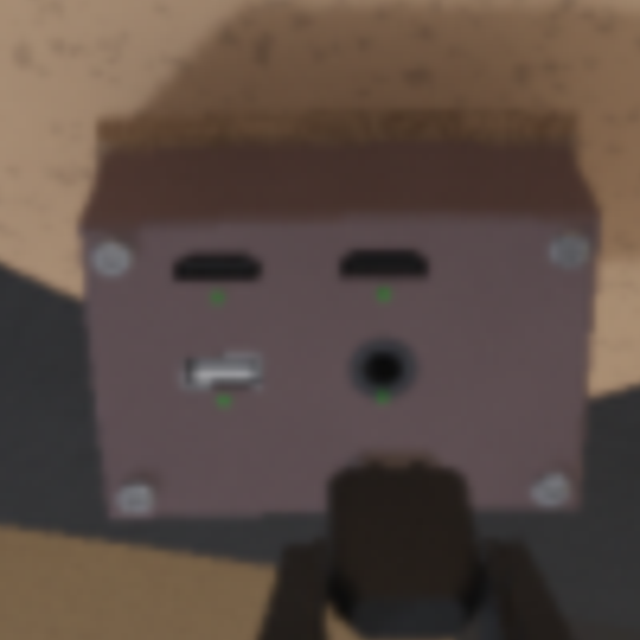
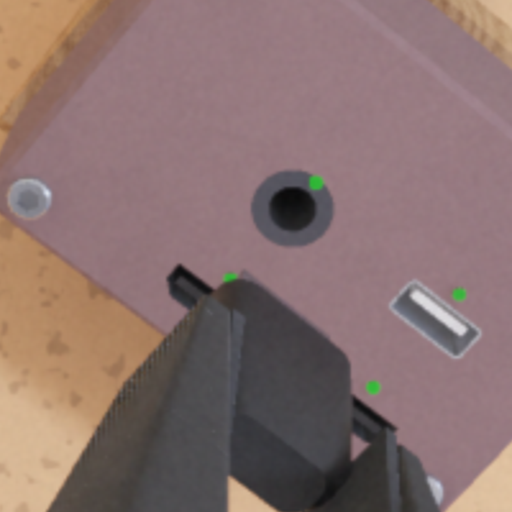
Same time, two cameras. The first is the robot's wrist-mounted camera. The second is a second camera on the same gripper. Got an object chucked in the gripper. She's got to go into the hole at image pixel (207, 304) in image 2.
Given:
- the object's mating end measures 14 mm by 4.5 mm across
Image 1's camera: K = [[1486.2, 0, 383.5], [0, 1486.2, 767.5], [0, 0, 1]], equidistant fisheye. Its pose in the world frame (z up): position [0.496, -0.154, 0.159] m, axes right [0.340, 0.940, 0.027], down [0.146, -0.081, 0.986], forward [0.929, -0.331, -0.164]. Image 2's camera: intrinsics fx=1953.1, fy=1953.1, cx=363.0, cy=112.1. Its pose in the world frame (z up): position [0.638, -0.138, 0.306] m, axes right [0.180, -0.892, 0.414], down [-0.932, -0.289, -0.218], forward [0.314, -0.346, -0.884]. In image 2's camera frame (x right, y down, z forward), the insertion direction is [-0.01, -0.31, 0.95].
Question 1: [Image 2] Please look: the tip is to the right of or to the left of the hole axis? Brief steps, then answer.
Tip at [275, 314], hole at [207, 304]
Gap along the axis ≈ 34.6 mm
Pushed straight in, it lands at [283, 215]
Its miss has a component of 64.2 px right
Scale that way ≈ 7.0 px/mm
Offset = 64.2 / 7.0 = 9.2 mm
Answer: right
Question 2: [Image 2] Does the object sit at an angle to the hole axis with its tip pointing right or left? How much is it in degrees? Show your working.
Tip at [275, 314]
30 mm back along its center line: [267, 424]
If it were straight, that would be at [267, 424]
The difference has a component of 0.0 px left
At about 9.05 px/mm, that's 0.0 / 9.05 = 0.0 mm
Its back end leans asin(0.0 / 30) = 0° that way
Answer: 0°
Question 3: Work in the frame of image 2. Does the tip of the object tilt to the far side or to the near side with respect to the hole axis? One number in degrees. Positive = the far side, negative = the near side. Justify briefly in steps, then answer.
If it were straight, the object would be seen about 24° from end-on
It's seen about 24° from end-on
Its back end leans 24 - 24 = 0°
Answer: 0
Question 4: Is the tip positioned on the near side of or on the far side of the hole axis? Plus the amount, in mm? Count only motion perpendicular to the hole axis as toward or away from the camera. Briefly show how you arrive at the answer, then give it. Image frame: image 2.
Image 2: tip at [275, 314], hole at [207, 304]
Image 1: tip at [394, 463], hole at [383, 263]
Let g be the gap along the axis, d the offset away from image 2's camera, and s the offset to the right in image 2
s ≈ 9.2 mm
In image 2 it looks -0.1 mm out along the axis: 0.4 g + 0.91 d - 0.04 s = -0.1
In image 1 it looks 29.4 mm out along the axis: 0.38 g - 0.82 d + 0.42 s = 29.4
Solving: g = 34.8 mm, d = -15.0 mm
Answer: 15.0 mm to the near side
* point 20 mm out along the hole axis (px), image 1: [388, 313]
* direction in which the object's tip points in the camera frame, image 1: [-0.04, -0.66, 0.75]
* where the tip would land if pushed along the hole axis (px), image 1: [385, 360]
